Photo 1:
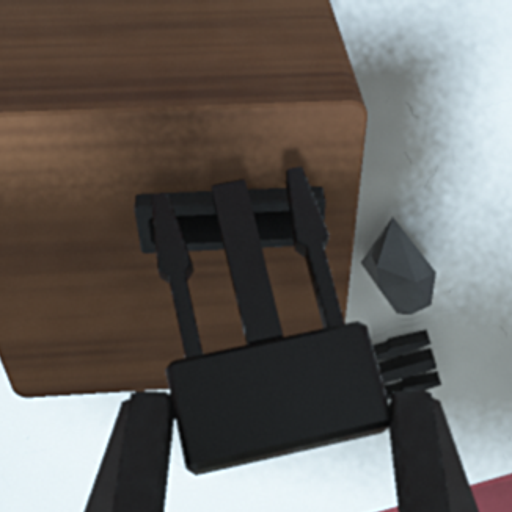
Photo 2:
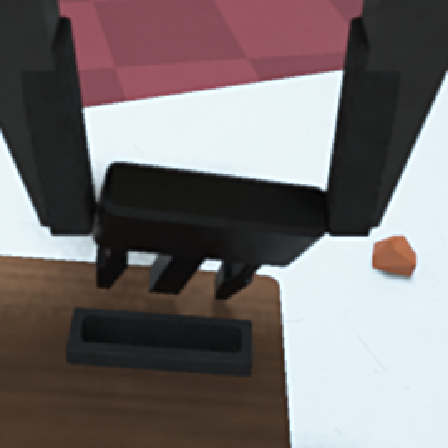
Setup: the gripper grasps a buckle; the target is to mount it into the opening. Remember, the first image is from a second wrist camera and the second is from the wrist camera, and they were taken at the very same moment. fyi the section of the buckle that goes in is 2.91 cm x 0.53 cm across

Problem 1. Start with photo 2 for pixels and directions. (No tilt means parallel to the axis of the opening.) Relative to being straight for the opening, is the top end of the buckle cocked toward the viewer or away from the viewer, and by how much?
Toward the viewer, 27°
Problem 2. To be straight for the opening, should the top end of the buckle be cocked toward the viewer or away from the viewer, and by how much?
Away from the viewer, 27°
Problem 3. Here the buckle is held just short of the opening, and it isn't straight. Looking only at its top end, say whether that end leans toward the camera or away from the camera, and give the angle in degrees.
Toward the camera, 27°
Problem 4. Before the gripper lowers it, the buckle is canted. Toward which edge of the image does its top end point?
Right
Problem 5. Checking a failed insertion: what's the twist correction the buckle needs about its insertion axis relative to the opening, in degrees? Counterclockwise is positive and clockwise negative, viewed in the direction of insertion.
-3°
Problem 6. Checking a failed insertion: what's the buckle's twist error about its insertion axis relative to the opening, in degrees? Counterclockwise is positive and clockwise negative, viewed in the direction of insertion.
3°
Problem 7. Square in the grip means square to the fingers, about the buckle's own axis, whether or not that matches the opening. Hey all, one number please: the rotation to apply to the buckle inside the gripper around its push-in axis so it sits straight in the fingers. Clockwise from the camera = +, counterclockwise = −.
-2°
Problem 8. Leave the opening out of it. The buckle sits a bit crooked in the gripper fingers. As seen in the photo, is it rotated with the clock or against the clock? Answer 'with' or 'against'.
with
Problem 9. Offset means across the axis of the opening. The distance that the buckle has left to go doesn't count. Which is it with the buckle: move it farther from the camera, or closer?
Move it closer to the camera, 11 mm.
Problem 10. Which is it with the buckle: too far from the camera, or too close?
Too far from the camera, 11 mm.
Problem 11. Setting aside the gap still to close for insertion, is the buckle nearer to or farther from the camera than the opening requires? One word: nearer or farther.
farther
